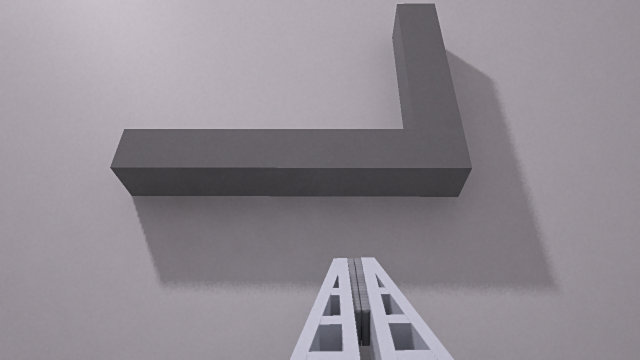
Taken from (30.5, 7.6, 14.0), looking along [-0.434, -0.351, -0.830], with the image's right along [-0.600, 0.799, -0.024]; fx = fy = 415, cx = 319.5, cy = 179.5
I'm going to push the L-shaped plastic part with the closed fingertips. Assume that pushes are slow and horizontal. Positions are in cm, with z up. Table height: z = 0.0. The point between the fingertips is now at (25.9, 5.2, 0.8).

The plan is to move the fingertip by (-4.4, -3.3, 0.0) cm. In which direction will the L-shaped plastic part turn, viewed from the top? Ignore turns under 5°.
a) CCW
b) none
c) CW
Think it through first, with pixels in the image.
The push goes from (354, 273) to (348, 144).
In the image, it goes mostly up.
The center of mass is at (346, 126).
The push's line passes through the center of mass.
Pushing up, through the center of mass, slides it with almost no turn.
Answer: b
